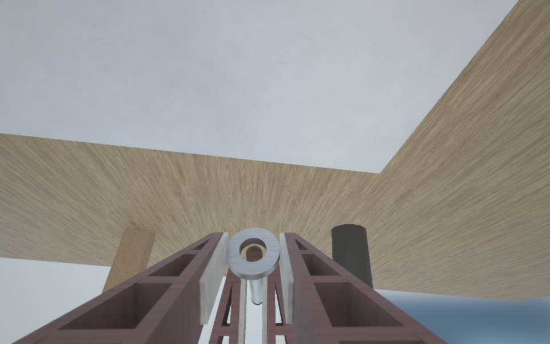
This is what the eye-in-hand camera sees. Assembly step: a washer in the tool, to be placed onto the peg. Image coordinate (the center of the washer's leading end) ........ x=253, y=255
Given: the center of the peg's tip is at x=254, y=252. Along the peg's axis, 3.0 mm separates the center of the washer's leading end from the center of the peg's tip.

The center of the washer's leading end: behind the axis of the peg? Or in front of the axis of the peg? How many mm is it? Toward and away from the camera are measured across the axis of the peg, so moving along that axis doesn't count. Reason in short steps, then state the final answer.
Leading end at x=253, y=255, peg at x=254, y=252
Gap along the axis ≈ 3.0 mm
Pushed straight on, it lands at x=253, y=257
Its miss has a component of 5.5 px toward the viewer
Scale that way ≈ 2.23 px/mm
Offset = 5.5 / 2.23 = 2.5 mm
Answer: 2.5 mm in front
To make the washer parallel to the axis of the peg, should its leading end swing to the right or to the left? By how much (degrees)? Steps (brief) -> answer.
Leading end at x=253, y=255
10 mm back along its center line: x=251, y=241
If it were straight, that would be at x=252, y=246
The difference has a component of 0.7 px to the left
At about 2.54 px/mm, that's 0.7 / 2.54 = 0.3 mm
Its tail end leans asin(0.3 / 10) = 2° that way, so its leading end points to the right
Answer: 2° left
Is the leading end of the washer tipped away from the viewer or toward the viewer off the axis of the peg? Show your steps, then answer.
If it were straight, the washer would be seen about 21° from end-on
It's seen about 32° from end-on
Its tail end leans 32 - 21 = 11° away from the viewer, so its leading end points toward the viewer
Answer: toward
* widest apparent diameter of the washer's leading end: 53 px
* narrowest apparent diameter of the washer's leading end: 46 px
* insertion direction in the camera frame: [-0.03, 0.60, 0.80]
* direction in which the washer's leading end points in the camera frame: [0.02, 0.74, 0.67]
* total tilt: 11°
